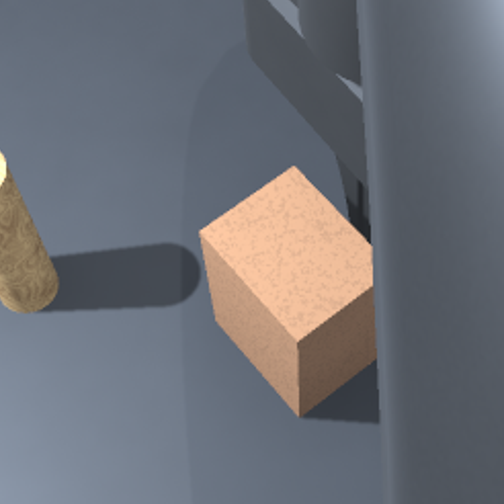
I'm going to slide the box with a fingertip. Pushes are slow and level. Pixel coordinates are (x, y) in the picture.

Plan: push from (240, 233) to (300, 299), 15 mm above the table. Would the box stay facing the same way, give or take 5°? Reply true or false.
false
